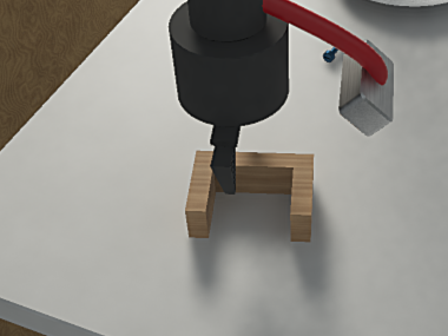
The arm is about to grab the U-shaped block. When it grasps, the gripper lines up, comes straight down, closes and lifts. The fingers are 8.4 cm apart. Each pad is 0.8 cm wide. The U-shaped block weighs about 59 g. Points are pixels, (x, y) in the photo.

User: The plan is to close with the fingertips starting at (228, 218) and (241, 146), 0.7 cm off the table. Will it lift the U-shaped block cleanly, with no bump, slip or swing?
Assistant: Yes
